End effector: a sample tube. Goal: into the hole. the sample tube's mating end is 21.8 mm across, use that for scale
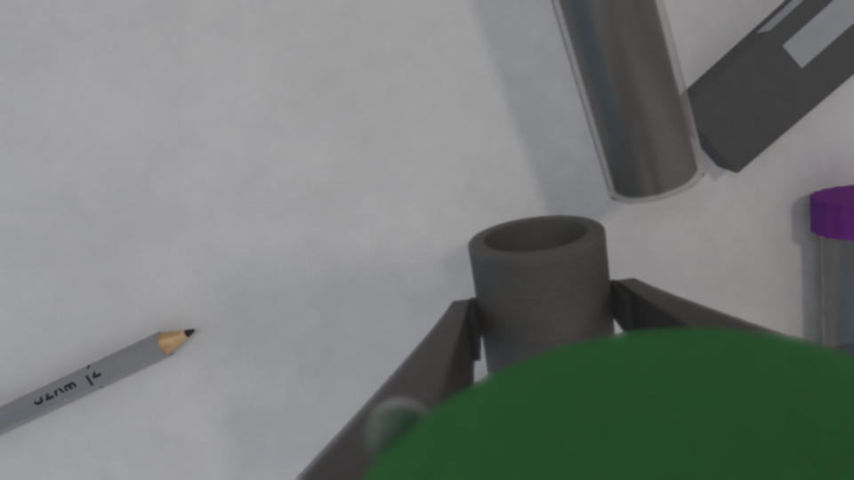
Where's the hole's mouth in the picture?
[535, 234]

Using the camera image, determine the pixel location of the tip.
[657, 185]

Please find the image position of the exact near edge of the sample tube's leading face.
[663, 199]

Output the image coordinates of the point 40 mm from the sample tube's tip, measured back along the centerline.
[609, 13]

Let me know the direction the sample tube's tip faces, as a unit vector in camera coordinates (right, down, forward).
[0.35, 0.89, 0.29]

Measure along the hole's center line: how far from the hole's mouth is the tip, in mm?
8.1 mm

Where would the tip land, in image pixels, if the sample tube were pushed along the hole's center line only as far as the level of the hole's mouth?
[659, 219]

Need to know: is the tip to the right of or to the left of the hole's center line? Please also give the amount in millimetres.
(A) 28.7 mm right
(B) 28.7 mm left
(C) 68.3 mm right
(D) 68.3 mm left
A

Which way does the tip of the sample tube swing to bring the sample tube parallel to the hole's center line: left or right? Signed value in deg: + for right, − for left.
-10

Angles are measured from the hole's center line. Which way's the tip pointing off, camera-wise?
Away from the camera.

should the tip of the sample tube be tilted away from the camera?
no
